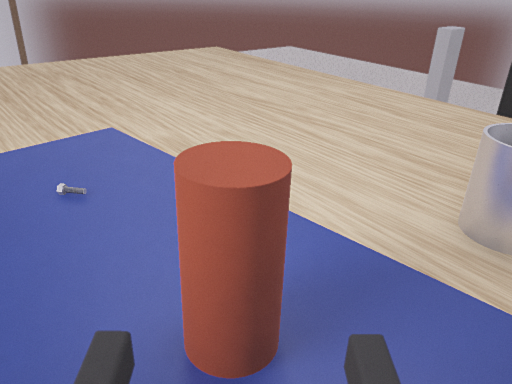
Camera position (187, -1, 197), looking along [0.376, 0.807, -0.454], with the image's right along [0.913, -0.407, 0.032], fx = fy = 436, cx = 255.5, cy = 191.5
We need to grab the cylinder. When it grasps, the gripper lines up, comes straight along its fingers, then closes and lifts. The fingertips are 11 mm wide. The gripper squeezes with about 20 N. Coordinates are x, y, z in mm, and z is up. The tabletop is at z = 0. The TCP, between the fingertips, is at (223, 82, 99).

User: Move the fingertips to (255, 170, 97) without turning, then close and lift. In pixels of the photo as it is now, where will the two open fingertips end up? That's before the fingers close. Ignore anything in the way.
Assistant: (168, 199) and (296, 202)

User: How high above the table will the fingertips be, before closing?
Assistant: 97 mm

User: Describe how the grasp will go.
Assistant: It's held firmly, and lifts cleanly.
